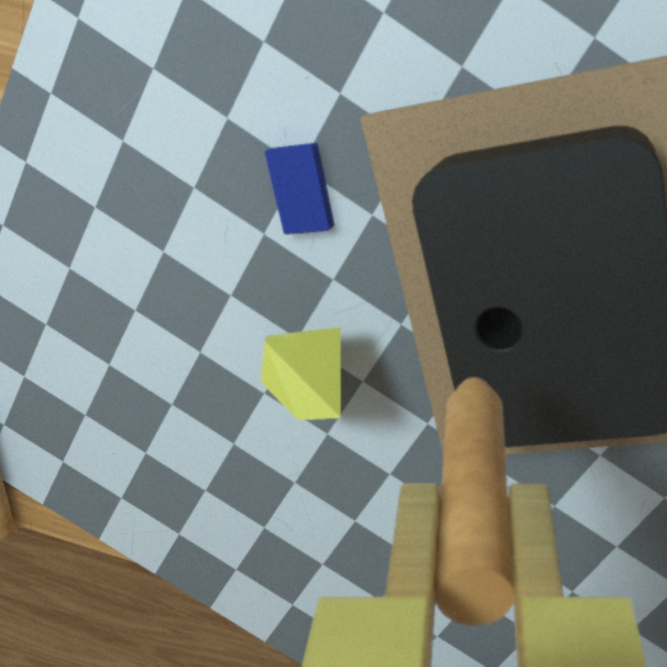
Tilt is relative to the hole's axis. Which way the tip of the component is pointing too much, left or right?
It points too much to the left.

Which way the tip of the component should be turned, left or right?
It should be turned to the right.

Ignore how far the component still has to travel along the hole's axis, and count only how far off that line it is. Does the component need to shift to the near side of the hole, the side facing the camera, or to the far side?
near

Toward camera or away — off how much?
0.8 mm away from the camera.

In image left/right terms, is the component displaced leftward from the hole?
Yes
